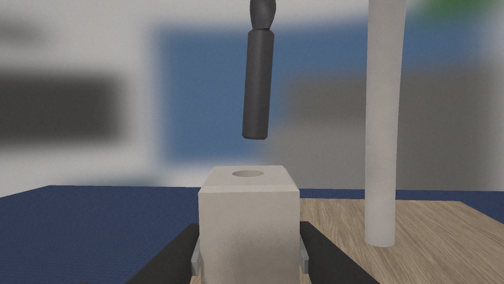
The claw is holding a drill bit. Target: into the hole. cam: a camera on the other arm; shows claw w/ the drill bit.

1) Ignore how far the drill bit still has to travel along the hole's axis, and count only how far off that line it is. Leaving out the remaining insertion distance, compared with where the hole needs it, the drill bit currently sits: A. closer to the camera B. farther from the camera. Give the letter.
B
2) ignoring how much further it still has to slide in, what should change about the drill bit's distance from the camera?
make it closer
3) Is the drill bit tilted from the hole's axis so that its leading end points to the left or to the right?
Left
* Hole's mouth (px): [248, 173]
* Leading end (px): [254, 138]
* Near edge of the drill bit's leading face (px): [254, 139]
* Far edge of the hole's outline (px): [248, 170]
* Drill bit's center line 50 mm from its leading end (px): [262, 17]
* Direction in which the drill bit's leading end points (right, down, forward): [-0.06, 0.99, 0.08]
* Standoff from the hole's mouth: 11.9 mm
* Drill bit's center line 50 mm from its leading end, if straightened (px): [253, 15]
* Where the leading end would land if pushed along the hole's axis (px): [254, 166]
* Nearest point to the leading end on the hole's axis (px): [247, 142]
